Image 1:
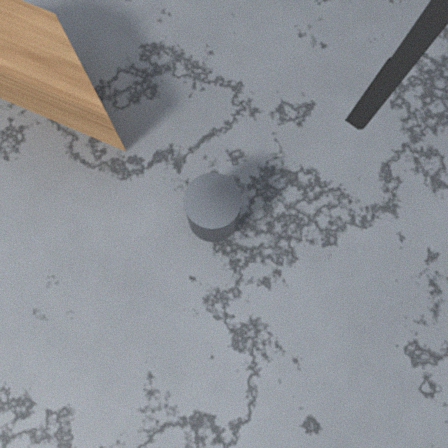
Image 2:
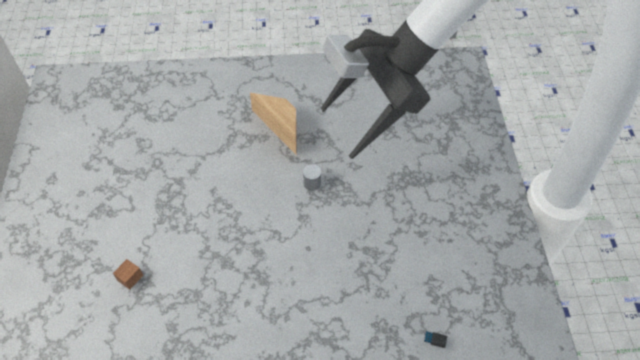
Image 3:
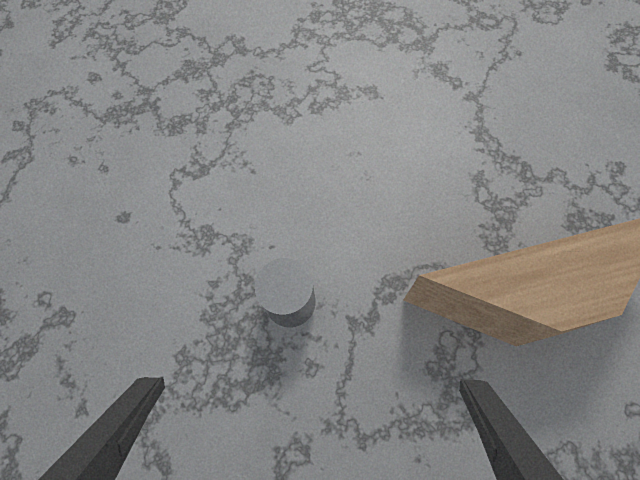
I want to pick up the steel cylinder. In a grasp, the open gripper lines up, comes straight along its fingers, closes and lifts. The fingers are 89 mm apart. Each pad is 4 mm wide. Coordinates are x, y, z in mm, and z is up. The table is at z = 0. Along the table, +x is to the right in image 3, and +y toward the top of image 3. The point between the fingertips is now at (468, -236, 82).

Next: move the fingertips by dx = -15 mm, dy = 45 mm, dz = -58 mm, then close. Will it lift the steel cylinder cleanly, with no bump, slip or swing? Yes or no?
Yes

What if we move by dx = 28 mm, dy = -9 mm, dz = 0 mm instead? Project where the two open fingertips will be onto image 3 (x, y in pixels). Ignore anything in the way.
(253, 415) and (561, 418)

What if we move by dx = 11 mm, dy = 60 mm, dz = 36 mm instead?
(183, 146) and (507, 143)

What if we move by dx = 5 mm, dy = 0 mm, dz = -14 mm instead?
(196, 384) and (464, 386)

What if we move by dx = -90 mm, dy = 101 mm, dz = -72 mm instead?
(83, 202) and (237, 202)

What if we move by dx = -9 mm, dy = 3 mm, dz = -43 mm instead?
(185, 380) and (405, 382)

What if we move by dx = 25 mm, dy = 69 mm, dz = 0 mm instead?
(258, 184) and (502, 182)

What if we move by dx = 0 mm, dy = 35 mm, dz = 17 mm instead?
(159, 255) and (460, 255)
